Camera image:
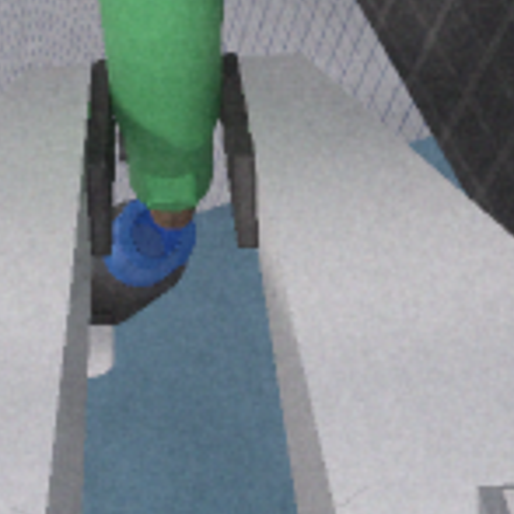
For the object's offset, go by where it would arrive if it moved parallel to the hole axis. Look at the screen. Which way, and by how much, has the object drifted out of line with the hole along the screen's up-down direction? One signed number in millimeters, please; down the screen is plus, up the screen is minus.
-1.4 mm
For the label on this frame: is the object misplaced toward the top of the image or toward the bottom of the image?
Top
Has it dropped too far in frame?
No
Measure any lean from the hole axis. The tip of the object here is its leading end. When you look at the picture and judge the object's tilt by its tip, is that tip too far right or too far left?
The tip is too far right.
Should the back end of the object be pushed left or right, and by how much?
Right, 11.0°
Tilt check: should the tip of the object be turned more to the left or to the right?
left
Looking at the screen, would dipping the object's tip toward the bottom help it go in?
No
